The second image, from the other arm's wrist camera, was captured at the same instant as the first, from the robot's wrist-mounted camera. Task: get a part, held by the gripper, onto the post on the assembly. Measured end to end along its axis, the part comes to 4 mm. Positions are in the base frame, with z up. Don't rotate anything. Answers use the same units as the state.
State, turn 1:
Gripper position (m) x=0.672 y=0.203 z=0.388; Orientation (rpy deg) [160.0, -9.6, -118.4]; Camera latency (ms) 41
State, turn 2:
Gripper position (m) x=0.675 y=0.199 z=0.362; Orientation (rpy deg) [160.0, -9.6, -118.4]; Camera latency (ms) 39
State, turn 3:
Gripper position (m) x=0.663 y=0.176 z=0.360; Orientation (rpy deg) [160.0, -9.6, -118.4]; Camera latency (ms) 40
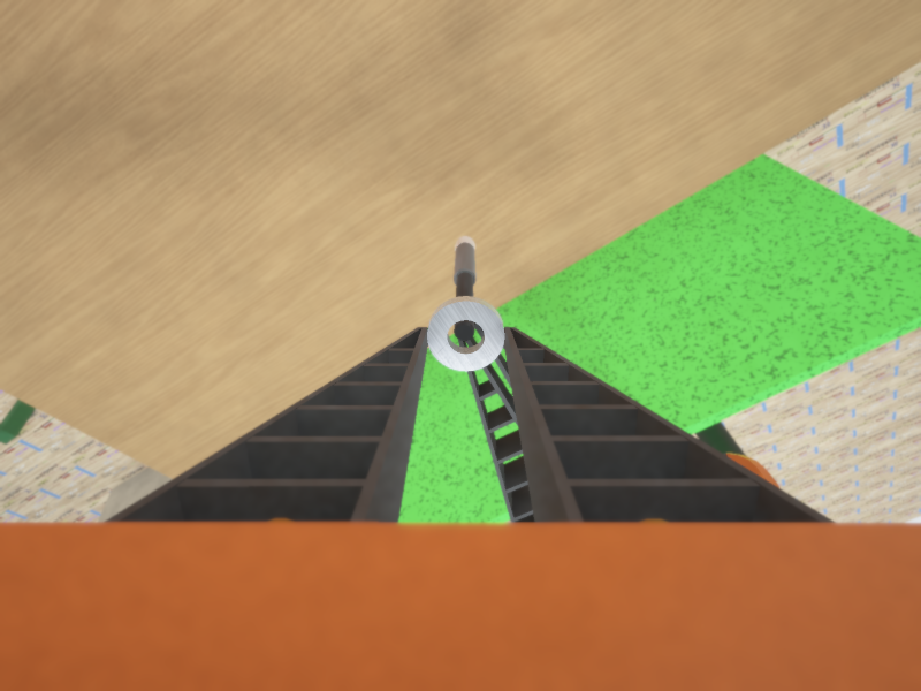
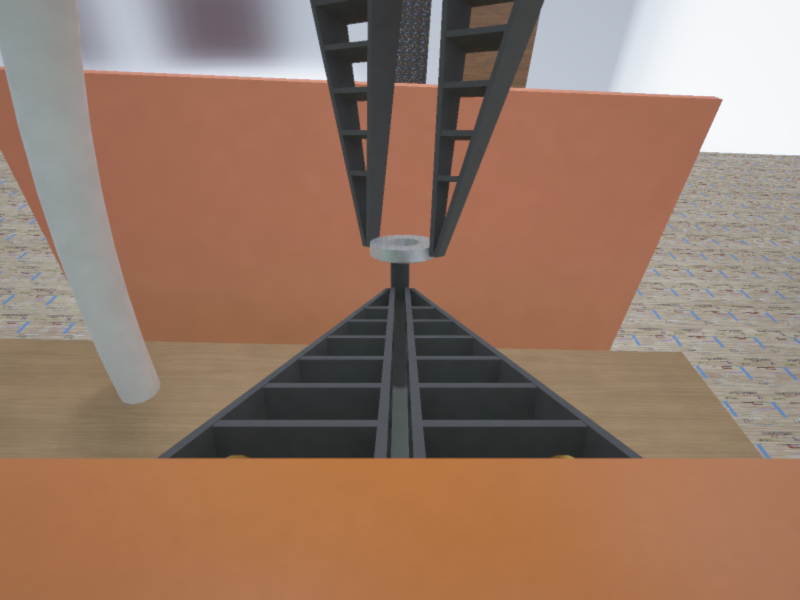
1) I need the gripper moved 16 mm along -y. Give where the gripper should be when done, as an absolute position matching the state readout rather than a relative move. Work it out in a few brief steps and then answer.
Now at x=0.663 y=0.176 z=0.360
Move by x=0.000 y=-0.016 z=0.000
x: 0.663 + 0.000 = 0.663
y: 0.176 - 0.016 = 0.160
z: 0.360 + 0.000 = 0.360
=> x=0.663 y=0.160 z=0.360
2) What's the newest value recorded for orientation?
[160.0, -9.6, -118.4]
